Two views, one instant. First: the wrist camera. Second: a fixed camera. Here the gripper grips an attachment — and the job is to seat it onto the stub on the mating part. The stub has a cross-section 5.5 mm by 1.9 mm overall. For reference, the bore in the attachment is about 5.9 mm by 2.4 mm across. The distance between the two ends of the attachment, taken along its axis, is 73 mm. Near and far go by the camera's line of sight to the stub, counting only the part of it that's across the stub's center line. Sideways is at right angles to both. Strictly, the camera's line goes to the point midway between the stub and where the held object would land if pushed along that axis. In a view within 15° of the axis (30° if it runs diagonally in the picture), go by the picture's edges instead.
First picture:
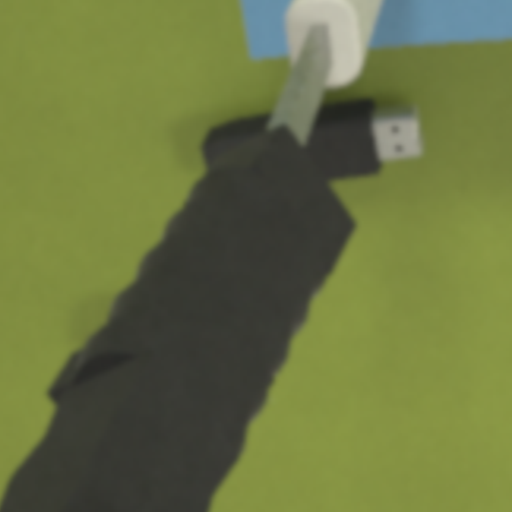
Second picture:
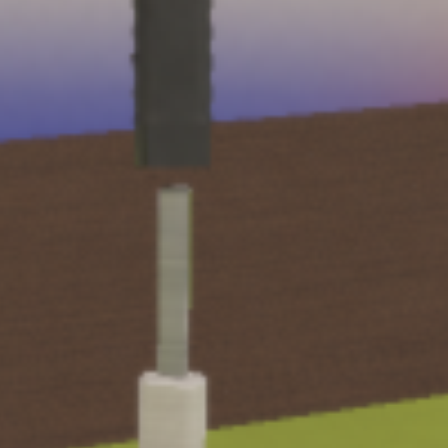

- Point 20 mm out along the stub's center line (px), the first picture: (233, 282)
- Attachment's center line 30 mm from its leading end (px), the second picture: (172, 3)
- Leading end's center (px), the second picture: (173, 168)
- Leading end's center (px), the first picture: (286, 191)
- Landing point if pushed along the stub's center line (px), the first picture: (292, 173)
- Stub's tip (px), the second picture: (175, 186)
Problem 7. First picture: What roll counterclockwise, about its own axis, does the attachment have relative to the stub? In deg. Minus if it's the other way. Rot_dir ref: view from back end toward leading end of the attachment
25.6
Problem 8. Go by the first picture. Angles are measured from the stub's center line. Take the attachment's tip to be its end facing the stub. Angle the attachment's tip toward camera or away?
away
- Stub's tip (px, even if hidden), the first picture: (272, 173)
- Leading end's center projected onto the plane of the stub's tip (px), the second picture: (172, 188)
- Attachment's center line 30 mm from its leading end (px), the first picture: (164, 397)
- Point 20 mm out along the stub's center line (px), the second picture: (177, 78)
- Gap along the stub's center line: 4 mm
